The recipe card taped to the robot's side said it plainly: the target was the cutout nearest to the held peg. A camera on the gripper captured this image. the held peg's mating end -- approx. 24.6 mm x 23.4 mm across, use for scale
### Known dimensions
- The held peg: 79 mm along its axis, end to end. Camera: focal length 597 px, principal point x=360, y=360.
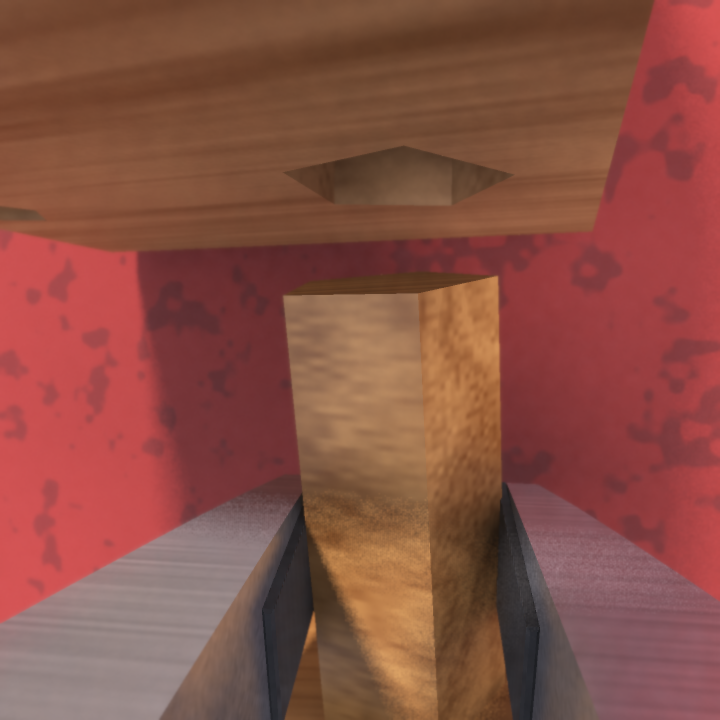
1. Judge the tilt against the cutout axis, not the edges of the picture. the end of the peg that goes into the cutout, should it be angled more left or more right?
right
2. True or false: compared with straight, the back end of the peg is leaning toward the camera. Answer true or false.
false
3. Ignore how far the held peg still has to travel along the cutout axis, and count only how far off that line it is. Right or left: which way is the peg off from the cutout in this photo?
It's off to the left.
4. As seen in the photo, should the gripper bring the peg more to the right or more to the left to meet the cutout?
It should bring it more to the right.
